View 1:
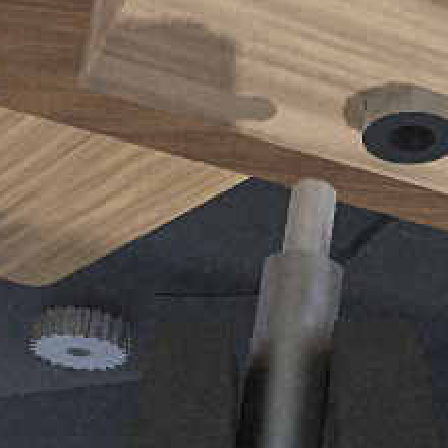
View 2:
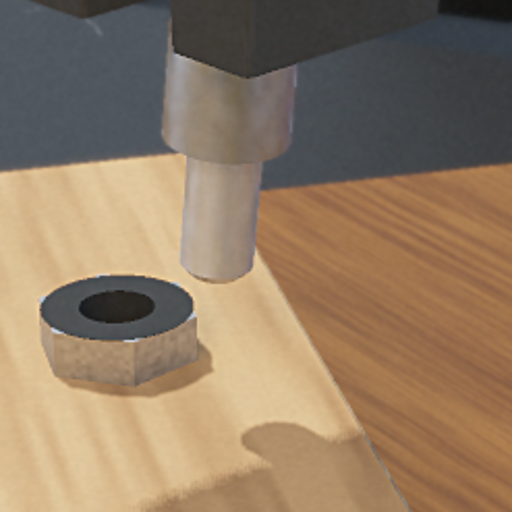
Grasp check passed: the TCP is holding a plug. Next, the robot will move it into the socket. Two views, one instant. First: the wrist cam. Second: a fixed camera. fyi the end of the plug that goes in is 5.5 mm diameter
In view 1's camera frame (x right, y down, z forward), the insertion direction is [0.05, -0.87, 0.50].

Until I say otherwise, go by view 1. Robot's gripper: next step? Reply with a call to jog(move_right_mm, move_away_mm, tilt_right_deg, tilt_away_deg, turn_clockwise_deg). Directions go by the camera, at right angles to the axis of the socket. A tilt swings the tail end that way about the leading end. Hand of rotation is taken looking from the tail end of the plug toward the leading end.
jog(11.7, 0.0, 5, -2, 0)
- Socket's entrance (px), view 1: (410, 138)
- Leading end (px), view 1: (315, 185)
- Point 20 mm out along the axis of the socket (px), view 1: (413, 285)
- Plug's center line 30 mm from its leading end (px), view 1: (281, 427)
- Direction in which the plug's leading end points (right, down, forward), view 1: [0.14, -0.88, 0.46]
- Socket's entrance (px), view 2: (116, 307)
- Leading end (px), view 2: (215, 271)
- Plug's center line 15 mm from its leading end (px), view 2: (230, 85)
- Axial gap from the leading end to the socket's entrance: 7 mm
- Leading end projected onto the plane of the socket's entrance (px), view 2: (216, 355)
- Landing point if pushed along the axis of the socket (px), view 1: (316, 138)

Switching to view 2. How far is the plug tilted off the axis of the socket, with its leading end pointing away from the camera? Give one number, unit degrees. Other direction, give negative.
+2.8

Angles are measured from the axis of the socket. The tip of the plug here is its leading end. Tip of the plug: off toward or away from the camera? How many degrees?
Away, 2.8°
